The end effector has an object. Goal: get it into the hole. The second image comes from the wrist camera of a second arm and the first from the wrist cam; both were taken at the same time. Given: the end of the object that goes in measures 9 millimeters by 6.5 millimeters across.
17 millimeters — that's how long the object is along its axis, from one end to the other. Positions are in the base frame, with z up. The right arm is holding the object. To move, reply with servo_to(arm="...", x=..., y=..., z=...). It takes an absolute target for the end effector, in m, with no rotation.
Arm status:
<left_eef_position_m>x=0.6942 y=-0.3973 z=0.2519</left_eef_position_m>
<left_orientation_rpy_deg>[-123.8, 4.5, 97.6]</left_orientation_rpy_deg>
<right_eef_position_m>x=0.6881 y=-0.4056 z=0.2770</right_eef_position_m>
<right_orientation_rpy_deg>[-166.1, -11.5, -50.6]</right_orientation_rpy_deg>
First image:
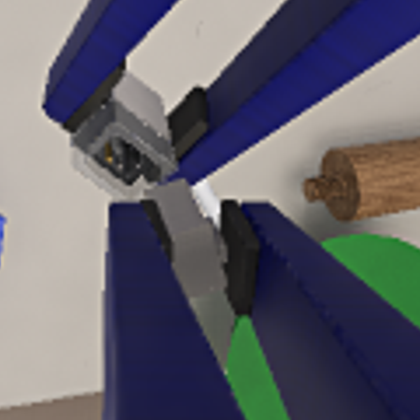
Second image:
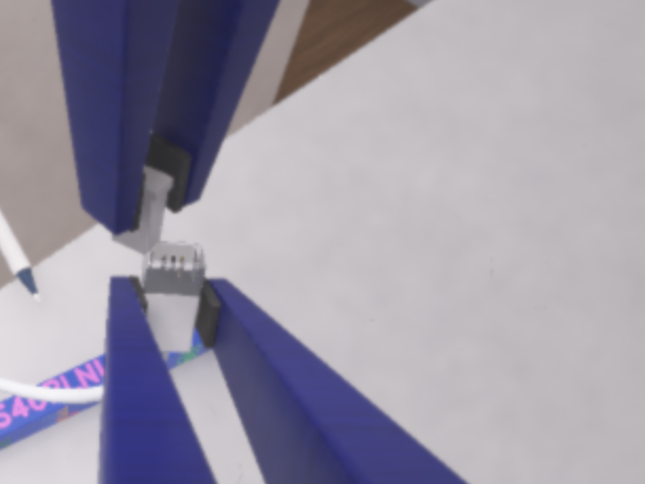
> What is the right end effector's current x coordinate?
0.6881
